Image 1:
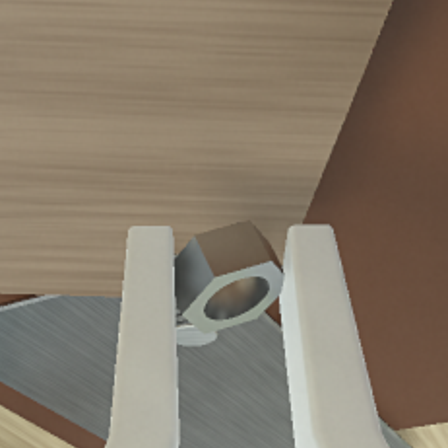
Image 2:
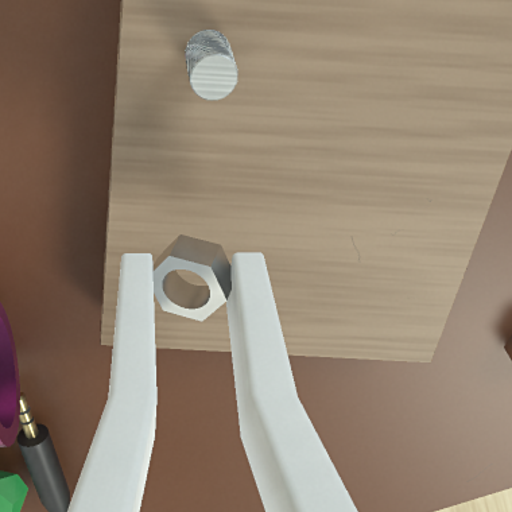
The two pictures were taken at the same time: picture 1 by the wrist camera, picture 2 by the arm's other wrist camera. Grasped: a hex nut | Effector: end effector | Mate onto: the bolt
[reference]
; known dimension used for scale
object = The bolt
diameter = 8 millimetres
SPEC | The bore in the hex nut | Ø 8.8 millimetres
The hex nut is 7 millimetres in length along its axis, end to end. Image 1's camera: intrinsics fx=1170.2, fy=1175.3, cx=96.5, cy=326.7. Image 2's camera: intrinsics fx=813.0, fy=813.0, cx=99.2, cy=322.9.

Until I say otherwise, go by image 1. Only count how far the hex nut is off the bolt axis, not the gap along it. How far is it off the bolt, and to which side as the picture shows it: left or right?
4 mm to the right
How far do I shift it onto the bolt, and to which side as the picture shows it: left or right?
4 mm to the left
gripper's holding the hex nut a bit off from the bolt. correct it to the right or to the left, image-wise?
to the left
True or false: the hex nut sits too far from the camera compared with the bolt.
False
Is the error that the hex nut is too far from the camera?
No
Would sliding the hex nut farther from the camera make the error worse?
No
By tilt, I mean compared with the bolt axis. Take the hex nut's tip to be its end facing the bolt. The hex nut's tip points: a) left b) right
a
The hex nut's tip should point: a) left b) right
b
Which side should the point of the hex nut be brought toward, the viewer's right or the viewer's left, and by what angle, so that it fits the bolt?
The viewer's right, 21°
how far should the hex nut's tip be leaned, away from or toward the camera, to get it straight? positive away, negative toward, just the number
-5°
